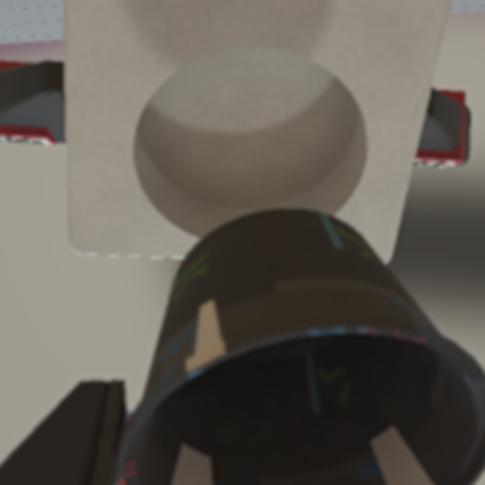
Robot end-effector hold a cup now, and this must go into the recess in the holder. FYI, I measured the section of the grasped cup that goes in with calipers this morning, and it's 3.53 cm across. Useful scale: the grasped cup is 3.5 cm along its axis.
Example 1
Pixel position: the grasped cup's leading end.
(276, 289)
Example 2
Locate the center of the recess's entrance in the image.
(251, 154)
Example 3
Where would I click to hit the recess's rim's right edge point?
(368, 142)
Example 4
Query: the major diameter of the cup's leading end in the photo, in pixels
209 px
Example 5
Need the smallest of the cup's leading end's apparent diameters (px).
148 px
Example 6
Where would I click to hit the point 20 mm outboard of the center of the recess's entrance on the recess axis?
(257, 216)
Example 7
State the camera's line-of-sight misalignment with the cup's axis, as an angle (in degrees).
45°
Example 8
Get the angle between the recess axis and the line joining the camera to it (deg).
32°
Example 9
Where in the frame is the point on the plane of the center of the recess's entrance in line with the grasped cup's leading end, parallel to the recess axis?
(264, 190)
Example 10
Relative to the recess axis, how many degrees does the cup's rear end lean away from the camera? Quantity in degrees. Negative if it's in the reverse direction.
+4
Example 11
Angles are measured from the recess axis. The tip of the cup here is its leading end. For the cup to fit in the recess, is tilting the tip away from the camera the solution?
Yes
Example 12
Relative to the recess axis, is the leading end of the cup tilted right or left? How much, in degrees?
Left, 4°
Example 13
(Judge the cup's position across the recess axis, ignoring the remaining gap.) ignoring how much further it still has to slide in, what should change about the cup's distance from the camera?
make it closer
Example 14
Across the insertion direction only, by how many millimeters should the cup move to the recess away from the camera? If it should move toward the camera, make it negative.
-8 mm
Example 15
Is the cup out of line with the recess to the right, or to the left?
right
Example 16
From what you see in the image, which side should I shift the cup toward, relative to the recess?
The left
